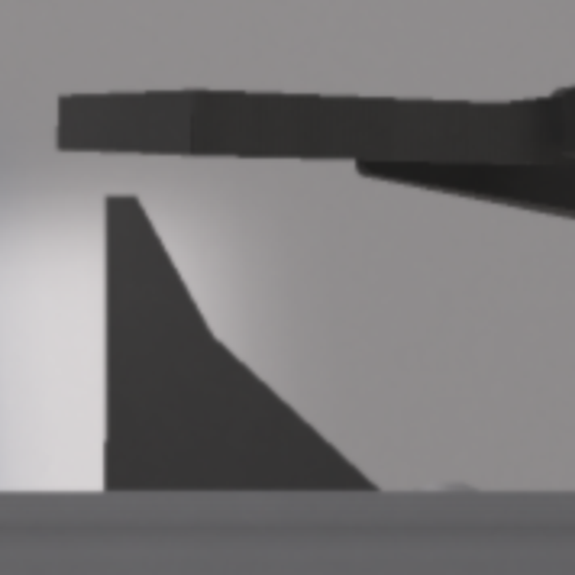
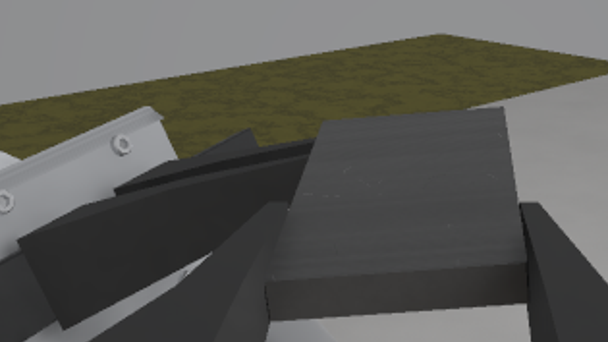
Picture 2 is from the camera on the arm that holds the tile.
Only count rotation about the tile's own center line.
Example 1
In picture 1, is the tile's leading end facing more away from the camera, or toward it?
Toward
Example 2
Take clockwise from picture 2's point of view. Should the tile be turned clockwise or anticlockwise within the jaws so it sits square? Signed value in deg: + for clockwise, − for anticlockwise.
5
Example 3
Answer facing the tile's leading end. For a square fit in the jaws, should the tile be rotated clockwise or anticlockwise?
Anticlockwise
